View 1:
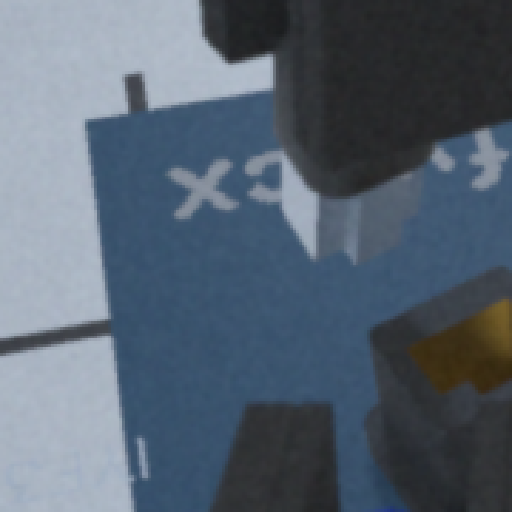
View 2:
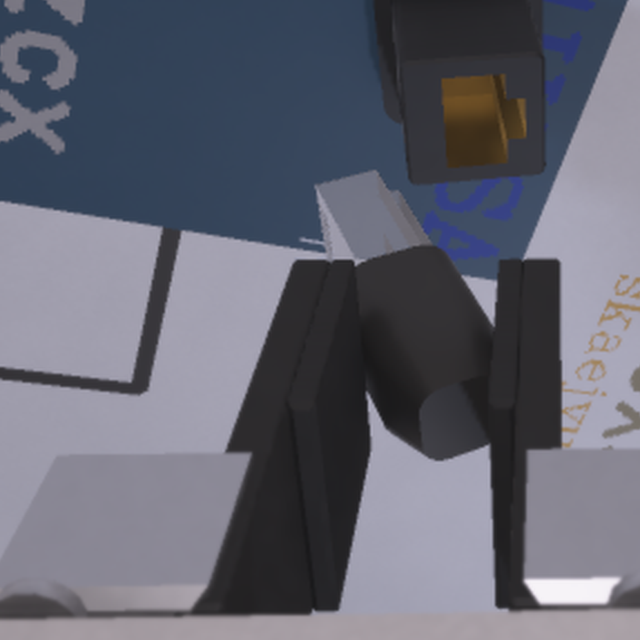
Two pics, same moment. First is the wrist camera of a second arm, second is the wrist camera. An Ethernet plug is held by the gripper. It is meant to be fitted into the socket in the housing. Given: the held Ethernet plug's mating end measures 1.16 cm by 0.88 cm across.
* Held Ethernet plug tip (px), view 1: (350, 212)
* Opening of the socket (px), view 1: (474, 345)
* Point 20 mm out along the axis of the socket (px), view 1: (461, 214)
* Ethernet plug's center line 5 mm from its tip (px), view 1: (351, 188)
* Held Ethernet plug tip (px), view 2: (351, 220)
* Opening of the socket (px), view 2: (475, 122)
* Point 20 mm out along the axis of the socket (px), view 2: (496, 231)
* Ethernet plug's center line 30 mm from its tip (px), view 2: (450, 398)
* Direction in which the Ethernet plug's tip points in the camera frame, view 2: [-0.44, -0.57, 0.69]
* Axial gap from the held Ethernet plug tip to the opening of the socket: 9.3 mm
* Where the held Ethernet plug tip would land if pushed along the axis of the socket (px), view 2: (348, 169)
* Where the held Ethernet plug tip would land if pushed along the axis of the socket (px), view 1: (360, 272)

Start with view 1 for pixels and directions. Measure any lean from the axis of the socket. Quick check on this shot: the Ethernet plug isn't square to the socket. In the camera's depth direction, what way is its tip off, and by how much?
Away from the camera, 14°

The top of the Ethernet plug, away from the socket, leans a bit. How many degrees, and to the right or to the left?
7° to the right

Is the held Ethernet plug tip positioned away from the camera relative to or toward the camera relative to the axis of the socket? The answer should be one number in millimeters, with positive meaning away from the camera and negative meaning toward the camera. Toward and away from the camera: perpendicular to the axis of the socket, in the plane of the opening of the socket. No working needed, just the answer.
11.4

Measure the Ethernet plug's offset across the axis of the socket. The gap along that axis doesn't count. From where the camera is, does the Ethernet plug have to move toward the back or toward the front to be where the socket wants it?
front

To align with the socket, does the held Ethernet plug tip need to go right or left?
Right

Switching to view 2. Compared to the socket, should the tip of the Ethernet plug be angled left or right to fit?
Right.

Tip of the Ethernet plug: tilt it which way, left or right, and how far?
16° to the right
